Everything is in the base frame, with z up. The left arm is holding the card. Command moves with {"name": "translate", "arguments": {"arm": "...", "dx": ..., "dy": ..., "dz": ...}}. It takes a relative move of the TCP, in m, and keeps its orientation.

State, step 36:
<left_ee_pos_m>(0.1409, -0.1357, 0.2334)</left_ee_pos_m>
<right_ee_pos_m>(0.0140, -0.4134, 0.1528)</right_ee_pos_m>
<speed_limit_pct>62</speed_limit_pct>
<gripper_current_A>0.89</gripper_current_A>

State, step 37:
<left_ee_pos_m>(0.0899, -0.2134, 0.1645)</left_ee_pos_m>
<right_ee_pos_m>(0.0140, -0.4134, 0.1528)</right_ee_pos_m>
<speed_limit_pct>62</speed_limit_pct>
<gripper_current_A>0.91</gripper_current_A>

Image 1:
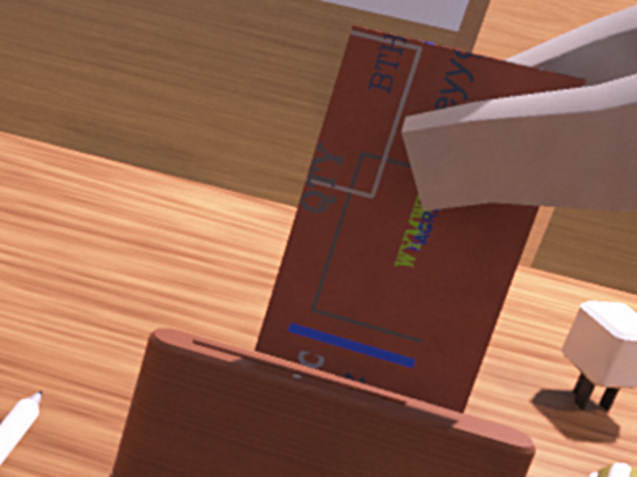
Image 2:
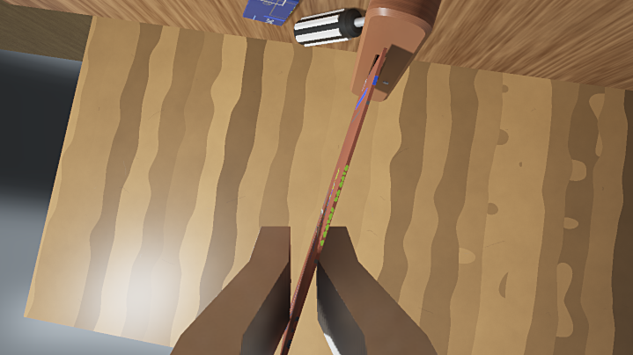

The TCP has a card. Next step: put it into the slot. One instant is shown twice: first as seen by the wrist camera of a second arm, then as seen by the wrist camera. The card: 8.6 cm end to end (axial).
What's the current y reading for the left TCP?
-0.2134
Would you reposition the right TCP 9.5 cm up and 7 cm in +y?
{"name": "translate", "arguments": {"arm": "right", "dx": 0.0000, "dy": 0.0700, "dz": 0.0950}}
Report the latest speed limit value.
62%
